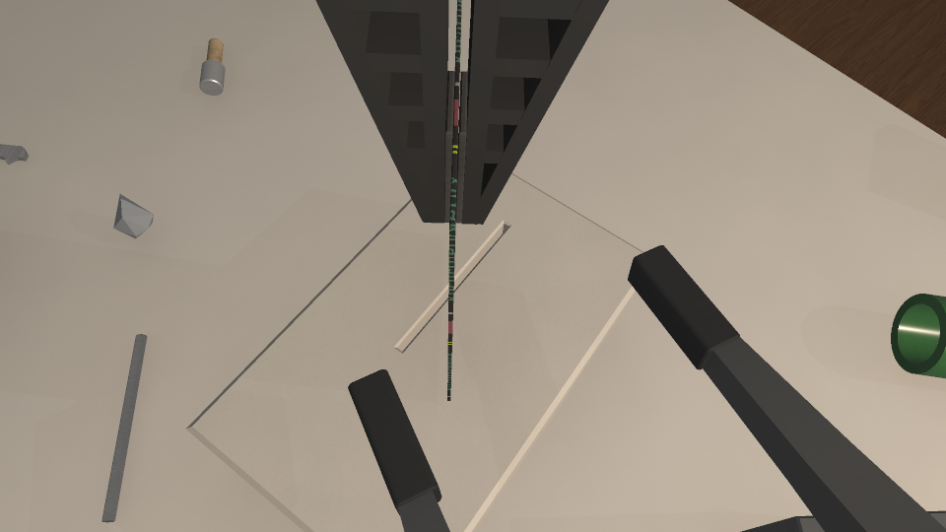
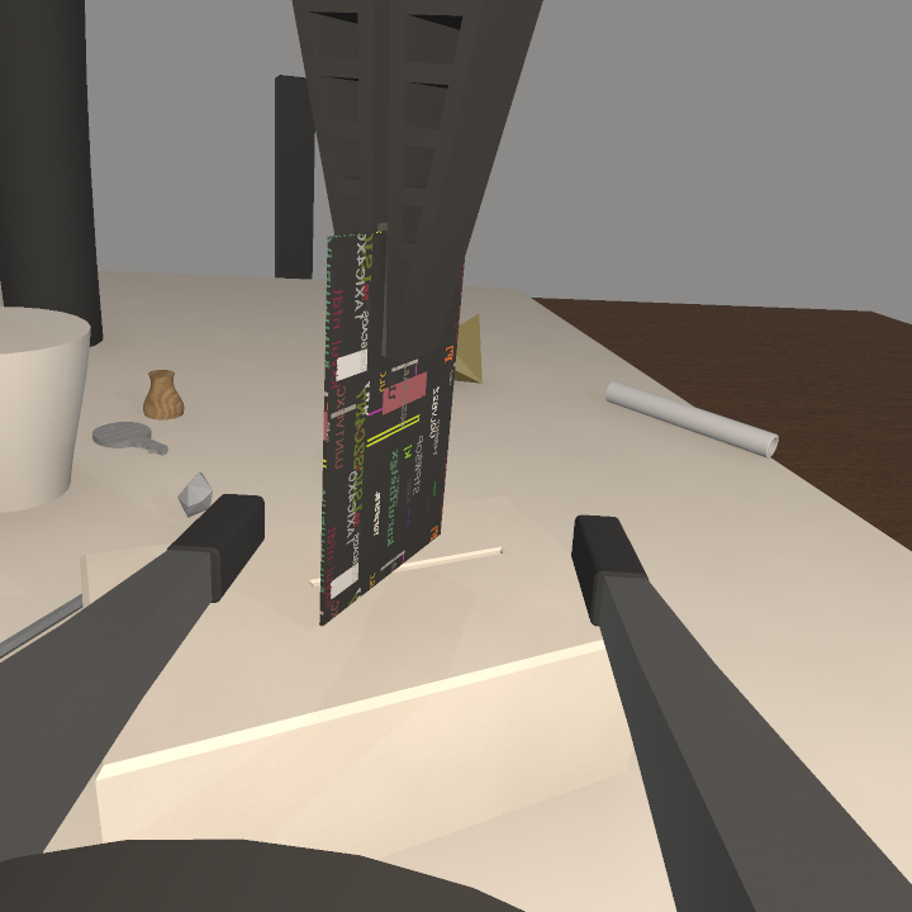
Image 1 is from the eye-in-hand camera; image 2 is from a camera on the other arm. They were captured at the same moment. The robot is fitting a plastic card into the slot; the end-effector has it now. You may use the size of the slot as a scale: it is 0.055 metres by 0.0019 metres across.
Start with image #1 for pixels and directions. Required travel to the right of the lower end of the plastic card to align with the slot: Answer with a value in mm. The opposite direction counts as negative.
0.9
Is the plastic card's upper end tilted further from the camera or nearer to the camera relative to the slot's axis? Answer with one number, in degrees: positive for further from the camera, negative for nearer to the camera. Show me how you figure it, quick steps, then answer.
If it were straight, the plastic card would be seen about 25° from end-on
It's seen about 26° from end-on
Its upper end leans 26 - 25 = 1° further from the camera, so its leading end points nearer to the camera
Answer: 1
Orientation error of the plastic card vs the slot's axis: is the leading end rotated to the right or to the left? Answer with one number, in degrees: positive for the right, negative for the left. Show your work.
Leading end at [451, 312]
50 mm back along its center line: [453, 216]
If it were straight, that would be at [456, 217]
The difference has a component of 2.7 px to the left
At about 4.42 px/mm, that's 2.7 / 4.42 = 0.6 mm
Its upper end leans asin(0.6 / 50) = 1° that way, so its leading end points to the right
Answer: 1
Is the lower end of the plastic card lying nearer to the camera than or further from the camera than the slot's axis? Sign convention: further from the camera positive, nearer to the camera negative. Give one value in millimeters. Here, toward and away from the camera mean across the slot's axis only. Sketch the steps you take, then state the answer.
Image #1: leading end at [451, 312], slot at [456, 282]
Image #2: leading end at [386, 575], slot at [413, 565]
Let g be the gap along the axis, d the offset away from image #1's camera, and s the offset to the right in image #1
s ≈ -0.9 mm
In image #1 it looks -9.0 mm out along the axis: 0.47 g + 0.88 d = -9.0
In image #2 it looks -3.0 mm out along the axis: 0.85 g + 0.45 d - 0.27 s = -3.0
Solving: g = 2.2 mm, d = -11.4 mm
Answer: -11.4
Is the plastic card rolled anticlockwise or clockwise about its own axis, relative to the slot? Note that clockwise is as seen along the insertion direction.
Anticlockwise
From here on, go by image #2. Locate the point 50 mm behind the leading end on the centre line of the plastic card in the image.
[397, 389]
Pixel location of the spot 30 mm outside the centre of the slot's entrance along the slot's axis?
[421, 464]
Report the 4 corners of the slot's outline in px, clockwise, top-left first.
[313, 580], [499, 548], [502, 551], [316, 584]
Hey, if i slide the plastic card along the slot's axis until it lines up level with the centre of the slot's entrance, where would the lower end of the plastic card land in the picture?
[386, 583]
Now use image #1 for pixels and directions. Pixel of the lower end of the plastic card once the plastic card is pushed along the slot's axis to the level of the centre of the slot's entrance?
[451, 315]
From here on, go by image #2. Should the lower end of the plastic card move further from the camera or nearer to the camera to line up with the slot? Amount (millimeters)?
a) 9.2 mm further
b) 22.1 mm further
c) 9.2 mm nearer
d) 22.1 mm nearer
a
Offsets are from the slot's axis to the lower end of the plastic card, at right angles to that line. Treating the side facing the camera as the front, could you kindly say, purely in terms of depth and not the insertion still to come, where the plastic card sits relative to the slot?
In front of it
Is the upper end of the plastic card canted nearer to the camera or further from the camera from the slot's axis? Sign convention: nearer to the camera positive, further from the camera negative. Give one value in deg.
-1
